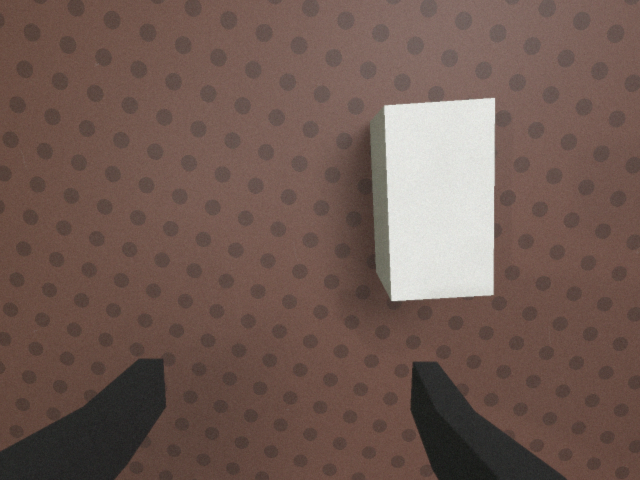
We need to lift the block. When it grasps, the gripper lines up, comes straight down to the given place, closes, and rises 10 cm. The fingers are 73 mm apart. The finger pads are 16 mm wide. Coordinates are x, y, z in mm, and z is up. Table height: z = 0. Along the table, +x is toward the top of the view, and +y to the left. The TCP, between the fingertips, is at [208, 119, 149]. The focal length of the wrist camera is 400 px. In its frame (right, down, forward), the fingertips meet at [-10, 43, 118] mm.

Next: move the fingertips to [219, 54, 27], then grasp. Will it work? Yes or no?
Yes

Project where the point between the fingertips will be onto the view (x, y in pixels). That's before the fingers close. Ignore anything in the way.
[415, 259]

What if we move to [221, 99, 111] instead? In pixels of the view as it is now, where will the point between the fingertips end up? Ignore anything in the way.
[348, 301]

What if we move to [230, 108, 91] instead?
[324, 267]

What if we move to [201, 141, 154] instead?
[211, 414]
